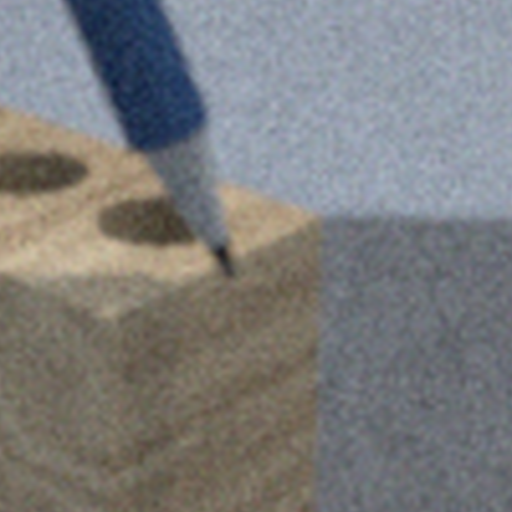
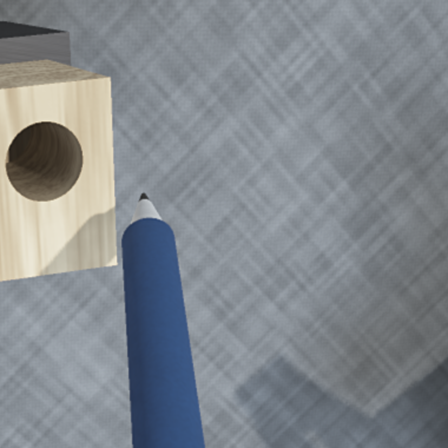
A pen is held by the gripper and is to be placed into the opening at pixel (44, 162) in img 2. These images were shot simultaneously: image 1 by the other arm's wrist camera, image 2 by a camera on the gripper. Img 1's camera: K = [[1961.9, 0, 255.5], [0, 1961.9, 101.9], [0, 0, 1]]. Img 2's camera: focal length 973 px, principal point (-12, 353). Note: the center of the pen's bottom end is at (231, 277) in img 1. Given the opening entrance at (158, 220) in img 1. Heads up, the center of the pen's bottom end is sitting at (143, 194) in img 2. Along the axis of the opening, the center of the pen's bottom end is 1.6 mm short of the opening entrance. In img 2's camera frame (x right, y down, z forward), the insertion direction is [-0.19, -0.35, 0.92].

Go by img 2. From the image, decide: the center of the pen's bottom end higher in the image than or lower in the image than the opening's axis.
lower

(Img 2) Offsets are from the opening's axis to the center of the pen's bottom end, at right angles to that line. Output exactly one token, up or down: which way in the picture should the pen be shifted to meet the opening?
up

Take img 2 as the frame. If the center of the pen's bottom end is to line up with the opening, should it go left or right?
left

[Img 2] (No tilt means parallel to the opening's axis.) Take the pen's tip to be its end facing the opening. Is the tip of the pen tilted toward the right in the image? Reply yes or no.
yes

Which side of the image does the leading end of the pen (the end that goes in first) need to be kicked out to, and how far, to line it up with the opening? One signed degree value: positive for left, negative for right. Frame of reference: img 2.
16°

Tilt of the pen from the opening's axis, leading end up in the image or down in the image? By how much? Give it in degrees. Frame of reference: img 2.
up, 15°

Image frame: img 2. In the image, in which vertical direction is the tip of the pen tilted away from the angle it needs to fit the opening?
Up

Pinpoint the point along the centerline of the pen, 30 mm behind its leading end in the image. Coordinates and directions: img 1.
(124, 27)

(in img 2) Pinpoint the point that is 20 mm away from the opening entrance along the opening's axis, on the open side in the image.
(74, 182)

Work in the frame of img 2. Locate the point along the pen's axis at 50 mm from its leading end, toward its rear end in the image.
(158, 348)

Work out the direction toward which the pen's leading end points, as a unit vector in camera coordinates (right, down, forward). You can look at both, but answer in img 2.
[0.08, -0.58, 0.81]

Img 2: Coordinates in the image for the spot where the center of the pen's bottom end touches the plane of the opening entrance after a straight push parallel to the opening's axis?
(140, 193)

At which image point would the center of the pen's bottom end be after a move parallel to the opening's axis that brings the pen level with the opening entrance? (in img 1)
(231, 290)

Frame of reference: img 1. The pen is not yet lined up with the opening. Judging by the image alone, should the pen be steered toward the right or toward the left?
Toward the left

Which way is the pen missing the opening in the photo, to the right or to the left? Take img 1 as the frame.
It's missing it to the right.

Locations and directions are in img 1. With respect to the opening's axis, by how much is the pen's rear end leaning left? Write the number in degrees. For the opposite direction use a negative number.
+22
